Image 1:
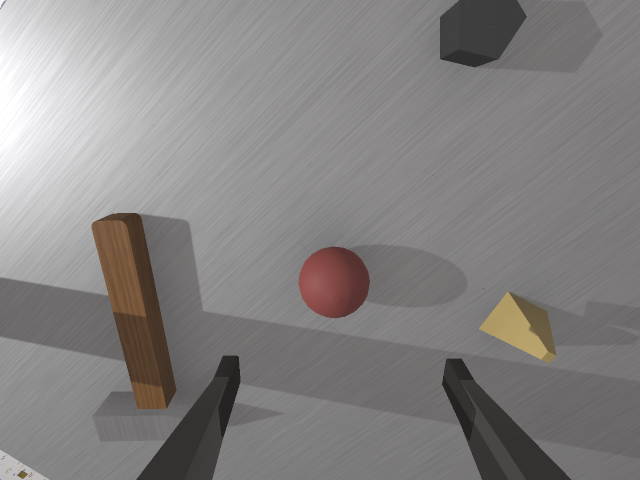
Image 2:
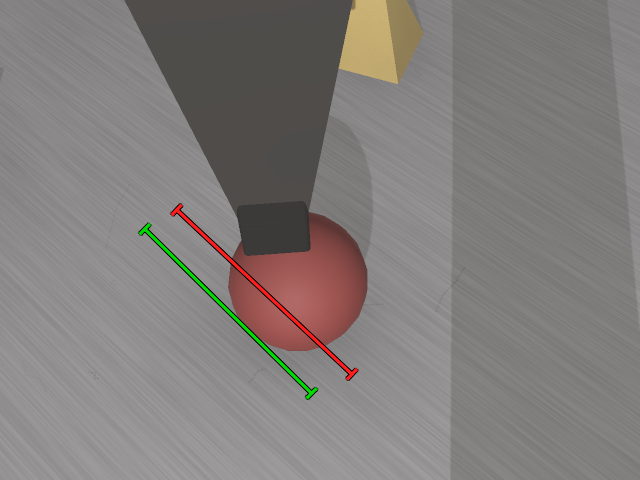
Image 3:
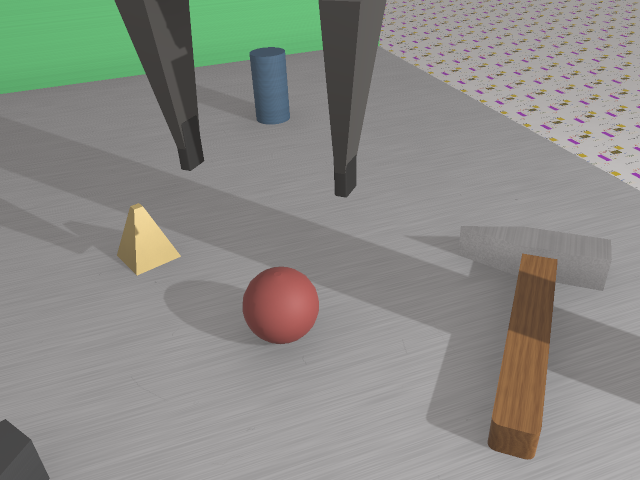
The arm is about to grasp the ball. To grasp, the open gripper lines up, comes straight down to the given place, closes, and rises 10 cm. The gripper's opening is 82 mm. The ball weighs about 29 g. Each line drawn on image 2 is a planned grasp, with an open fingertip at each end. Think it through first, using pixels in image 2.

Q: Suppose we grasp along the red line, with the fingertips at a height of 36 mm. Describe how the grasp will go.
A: Open fingertips: (176, 209) and (351, 374)
Way in: clear.
The fingers overlap it by 7 mm from their tips.
They meet a corner or a slope.
That's too steep for friction to hold.
Answer: It slips out of the fingers as they lift.
